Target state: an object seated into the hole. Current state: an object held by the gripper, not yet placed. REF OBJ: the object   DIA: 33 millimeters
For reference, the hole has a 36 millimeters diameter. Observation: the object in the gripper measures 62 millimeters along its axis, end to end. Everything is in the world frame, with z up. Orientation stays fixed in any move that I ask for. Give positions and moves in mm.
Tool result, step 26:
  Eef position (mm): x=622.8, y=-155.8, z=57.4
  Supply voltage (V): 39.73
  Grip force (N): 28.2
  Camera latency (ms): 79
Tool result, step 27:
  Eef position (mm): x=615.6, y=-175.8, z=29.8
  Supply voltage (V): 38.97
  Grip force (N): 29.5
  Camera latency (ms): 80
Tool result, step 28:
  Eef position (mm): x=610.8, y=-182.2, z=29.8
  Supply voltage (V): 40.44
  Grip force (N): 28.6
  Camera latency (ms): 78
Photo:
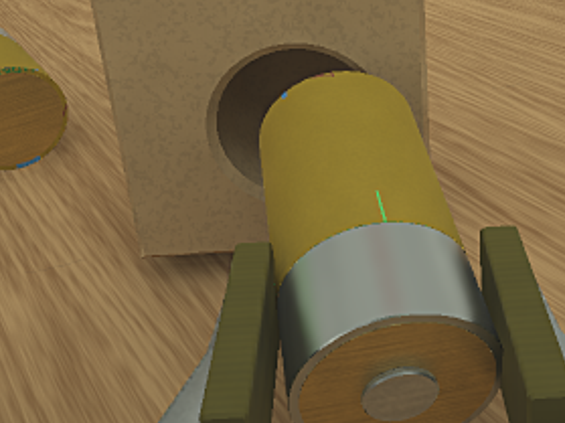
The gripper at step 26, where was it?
x=622.8, y=-155.8, z=57.4
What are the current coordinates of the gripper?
x=610.8, y=-182.2, z=29.8
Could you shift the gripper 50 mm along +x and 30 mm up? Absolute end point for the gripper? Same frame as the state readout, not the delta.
x=660.8, y=-182.2, z=59.8
